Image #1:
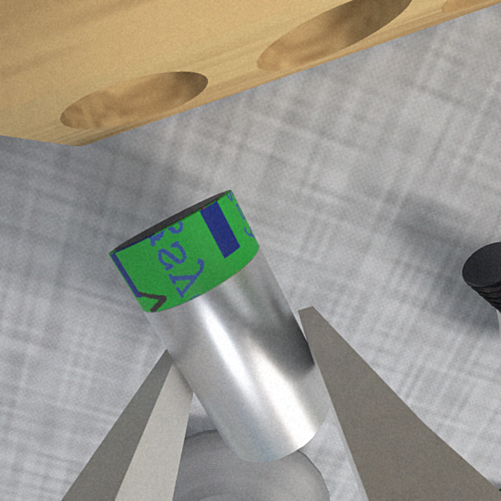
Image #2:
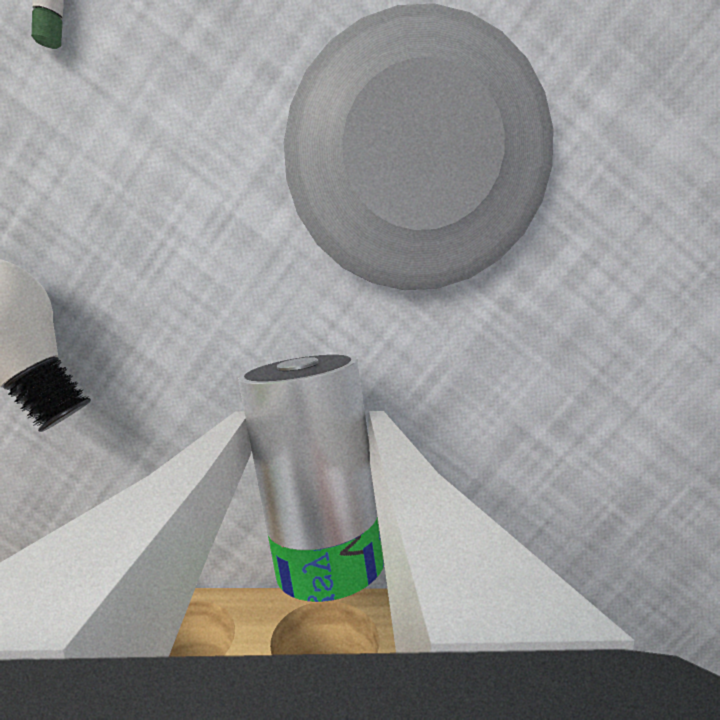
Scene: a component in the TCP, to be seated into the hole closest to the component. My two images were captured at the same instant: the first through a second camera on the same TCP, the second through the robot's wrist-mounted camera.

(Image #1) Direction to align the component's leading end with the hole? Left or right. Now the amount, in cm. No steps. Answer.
0.23 cm right

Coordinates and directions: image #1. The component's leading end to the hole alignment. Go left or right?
Right

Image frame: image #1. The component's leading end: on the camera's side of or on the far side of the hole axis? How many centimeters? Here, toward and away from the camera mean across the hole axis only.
0.17 cm to the camera's side

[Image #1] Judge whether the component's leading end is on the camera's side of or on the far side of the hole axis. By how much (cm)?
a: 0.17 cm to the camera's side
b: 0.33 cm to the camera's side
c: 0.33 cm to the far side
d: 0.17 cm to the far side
a

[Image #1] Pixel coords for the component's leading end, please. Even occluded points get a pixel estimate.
(170, 219)

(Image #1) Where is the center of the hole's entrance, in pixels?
(138, 103)

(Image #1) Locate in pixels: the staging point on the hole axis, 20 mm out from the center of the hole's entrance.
(169, 187)

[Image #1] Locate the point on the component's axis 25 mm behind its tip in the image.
(218, 304)

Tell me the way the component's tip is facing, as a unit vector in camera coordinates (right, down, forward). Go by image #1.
[-0.44, -0.87, -0.23]

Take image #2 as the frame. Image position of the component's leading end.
(330, 564)

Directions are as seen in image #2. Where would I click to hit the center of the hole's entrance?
(325, 639)

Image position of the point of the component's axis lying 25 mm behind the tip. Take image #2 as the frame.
(318, 487)

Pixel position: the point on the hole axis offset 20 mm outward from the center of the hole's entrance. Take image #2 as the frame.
(324, 582)

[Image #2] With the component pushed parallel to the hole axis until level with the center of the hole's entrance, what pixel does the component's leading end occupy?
(331, 644)

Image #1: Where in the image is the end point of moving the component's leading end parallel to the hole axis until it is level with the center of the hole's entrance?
(127, 104)
